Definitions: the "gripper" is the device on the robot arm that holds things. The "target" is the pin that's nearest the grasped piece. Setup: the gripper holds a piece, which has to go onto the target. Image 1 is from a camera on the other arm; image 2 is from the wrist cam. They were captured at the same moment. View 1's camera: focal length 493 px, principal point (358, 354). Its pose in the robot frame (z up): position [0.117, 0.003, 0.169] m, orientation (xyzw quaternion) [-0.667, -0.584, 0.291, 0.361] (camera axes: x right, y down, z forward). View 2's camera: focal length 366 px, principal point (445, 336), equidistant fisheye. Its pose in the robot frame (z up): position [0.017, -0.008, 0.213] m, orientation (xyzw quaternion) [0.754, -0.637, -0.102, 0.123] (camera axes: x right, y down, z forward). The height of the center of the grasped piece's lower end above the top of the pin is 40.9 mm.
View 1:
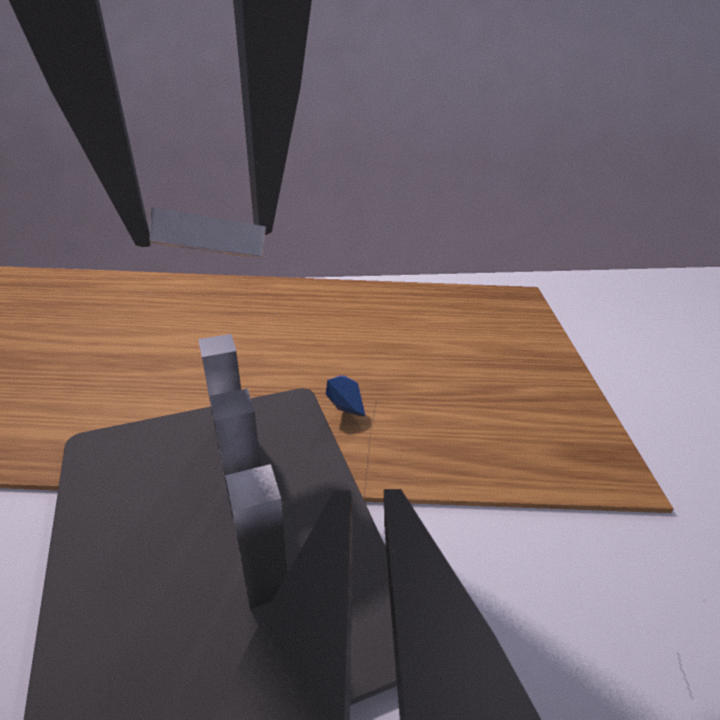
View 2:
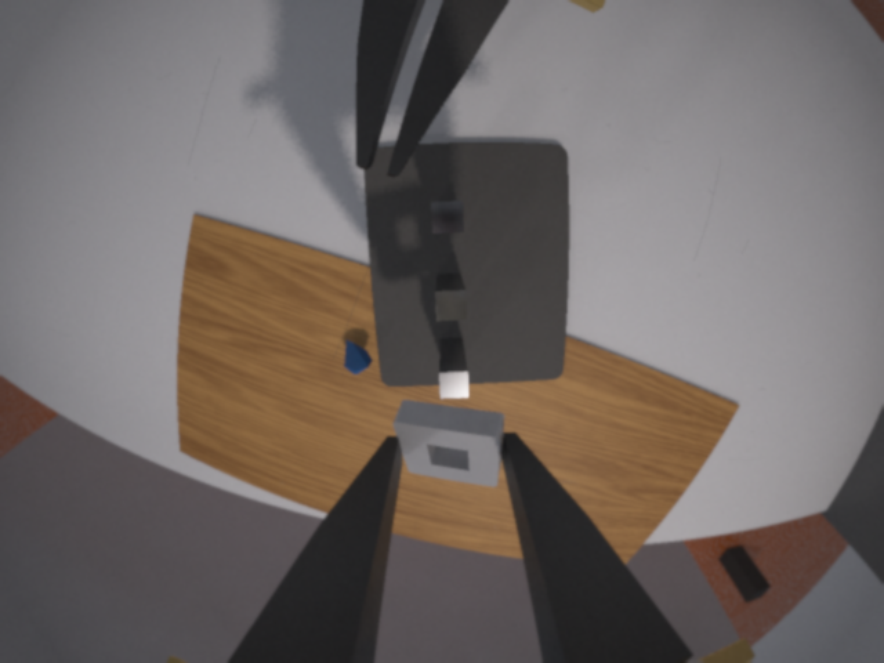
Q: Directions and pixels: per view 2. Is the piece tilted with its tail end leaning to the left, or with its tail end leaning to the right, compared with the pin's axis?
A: Left
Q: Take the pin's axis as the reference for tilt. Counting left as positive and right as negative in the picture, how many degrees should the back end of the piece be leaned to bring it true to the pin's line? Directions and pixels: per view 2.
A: -15°
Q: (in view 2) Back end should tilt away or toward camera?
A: toward
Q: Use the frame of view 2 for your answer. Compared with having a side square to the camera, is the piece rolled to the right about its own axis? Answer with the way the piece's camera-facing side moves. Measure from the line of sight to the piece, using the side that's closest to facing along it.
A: No
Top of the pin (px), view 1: (217, 345)
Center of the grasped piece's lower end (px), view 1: (203, 249)
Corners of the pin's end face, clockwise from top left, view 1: (198, 339), (231, 333), (236, 351), (201, 356)
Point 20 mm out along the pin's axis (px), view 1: (210, 302)
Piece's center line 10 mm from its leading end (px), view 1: (206, 222)
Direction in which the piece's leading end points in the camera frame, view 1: [-0.13, 0.98, 0.14]
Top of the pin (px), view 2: (453, 385)
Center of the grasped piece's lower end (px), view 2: (454, 435)
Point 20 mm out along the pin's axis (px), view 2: (455, 405)
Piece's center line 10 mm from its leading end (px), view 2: (448, 457)
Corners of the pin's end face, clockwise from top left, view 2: (439, 372), (467, 371), (468, 397), (440, 398)
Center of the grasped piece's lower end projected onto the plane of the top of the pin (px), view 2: (452, 388)
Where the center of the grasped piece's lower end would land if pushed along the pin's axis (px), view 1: (218, 342)
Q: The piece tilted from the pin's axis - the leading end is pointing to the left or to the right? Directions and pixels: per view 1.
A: Left
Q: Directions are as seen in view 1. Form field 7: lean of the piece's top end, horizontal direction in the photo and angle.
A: Right, 14°
